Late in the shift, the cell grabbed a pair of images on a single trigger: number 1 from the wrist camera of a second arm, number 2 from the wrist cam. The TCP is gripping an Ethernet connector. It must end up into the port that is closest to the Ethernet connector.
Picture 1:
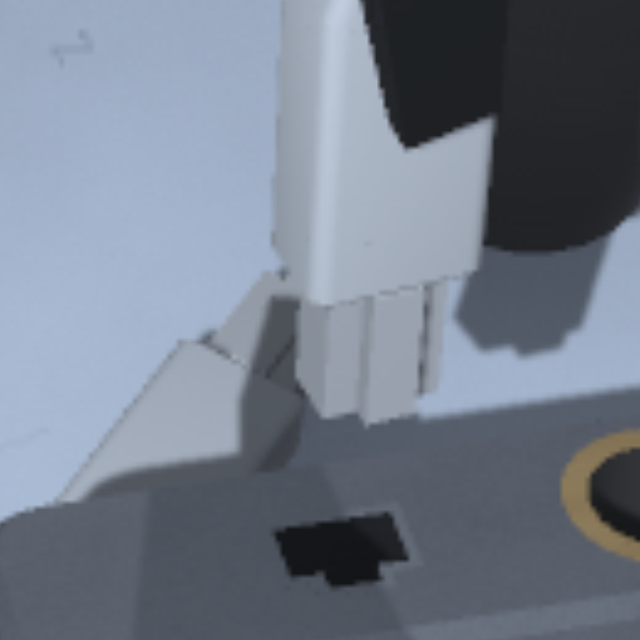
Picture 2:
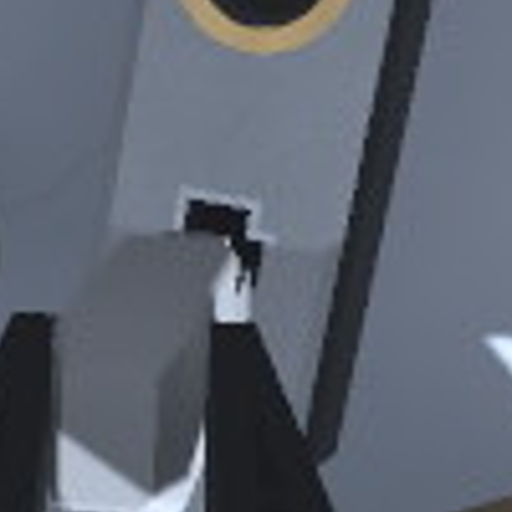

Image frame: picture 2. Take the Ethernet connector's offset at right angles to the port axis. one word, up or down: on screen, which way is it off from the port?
up
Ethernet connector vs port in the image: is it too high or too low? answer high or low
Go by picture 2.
high
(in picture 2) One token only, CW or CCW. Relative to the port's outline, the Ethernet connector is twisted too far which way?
CCW
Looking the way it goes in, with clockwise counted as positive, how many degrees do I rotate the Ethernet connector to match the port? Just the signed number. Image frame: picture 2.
+7
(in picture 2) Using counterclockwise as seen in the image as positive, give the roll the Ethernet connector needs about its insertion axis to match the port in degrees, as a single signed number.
-7
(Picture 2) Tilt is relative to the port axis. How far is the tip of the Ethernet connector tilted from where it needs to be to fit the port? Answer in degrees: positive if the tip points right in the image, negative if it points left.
+2°
